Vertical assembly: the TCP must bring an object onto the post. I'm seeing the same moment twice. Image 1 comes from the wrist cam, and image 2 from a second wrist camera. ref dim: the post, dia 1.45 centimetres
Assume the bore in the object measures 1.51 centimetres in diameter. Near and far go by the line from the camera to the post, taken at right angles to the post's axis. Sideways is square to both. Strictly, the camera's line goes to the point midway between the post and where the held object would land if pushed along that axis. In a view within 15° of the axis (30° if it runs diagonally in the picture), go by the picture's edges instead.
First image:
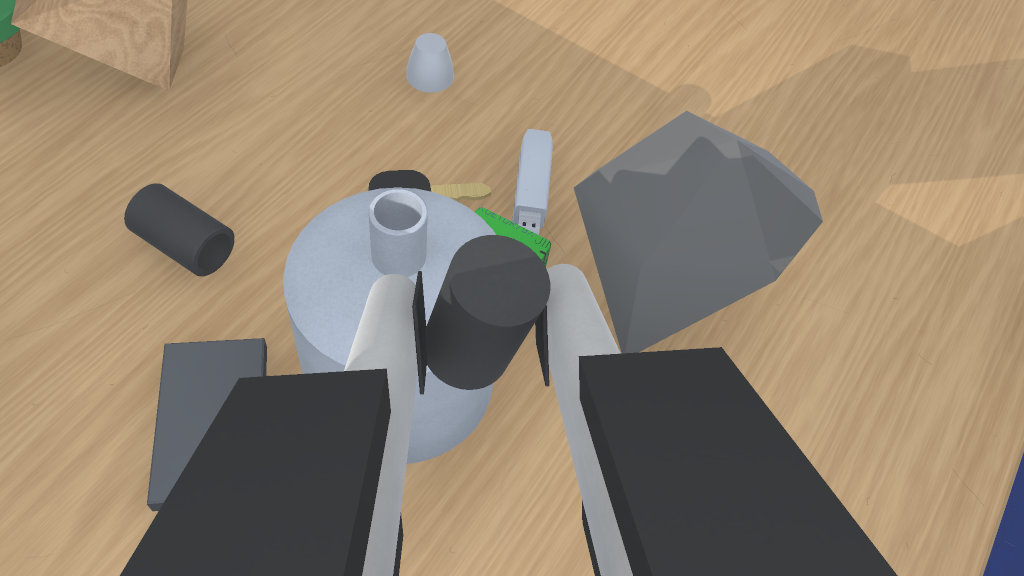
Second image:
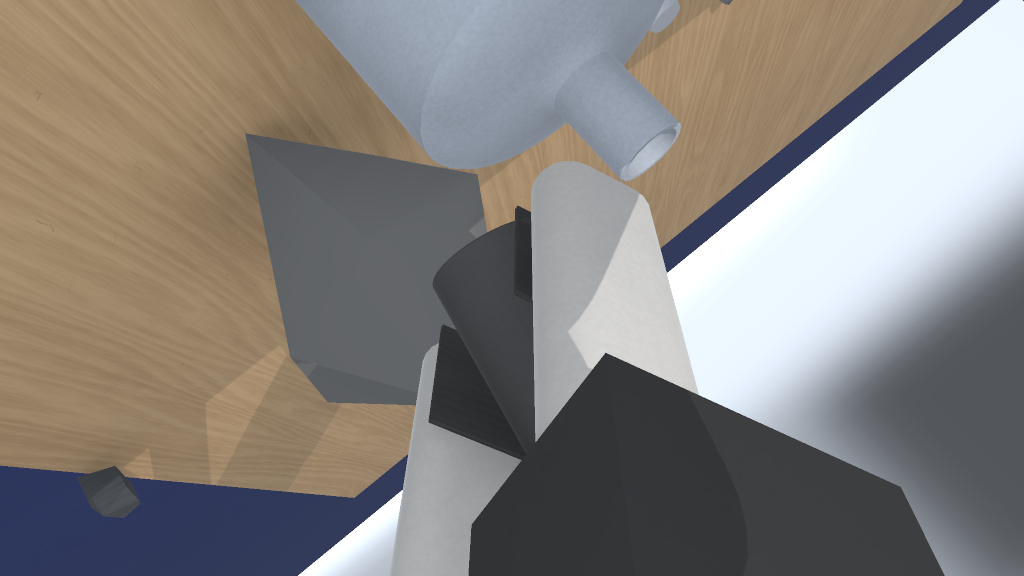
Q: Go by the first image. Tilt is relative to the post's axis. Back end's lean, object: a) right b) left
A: a
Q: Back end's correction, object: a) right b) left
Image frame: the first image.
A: b
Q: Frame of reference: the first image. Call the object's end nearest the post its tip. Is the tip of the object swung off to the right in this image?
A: No.
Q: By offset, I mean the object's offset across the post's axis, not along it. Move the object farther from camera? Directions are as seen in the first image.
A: Yes
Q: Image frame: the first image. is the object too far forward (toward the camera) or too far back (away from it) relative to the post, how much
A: too far forward, 39.9 mm
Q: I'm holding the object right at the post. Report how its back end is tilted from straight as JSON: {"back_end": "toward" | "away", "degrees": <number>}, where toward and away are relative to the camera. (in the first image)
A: {"back_end": "toward", "degrees": 4}
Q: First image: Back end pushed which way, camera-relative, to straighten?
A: Away from the camera.
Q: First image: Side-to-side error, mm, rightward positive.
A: 16.9 mm
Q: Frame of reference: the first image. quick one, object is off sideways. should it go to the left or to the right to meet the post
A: to the left
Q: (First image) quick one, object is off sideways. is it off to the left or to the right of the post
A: to the right
